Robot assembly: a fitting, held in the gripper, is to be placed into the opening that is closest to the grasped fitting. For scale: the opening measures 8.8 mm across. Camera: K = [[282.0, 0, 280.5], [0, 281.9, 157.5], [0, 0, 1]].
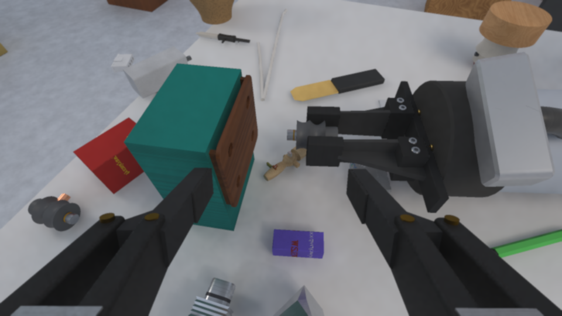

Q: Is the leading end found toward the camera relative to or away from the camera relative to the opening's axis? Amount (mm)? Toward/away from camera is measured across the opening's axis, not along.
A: Hard to tell from this view: somewhere between 8.0 mm toward and 7.0 mm away. A closer look or another angle would help.

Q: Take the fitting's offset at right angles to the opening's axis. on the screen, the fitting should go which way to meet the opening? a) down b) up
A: a
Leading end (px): (287, 134)
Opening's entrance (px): (252, 135)
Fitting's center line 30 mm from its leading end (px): (326, 135)
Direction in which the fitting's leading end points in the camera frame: [-1.00, -0.03, 0.05]
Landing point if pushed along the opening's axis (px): (252, 130)
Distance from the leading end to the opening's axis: 4.1 mm
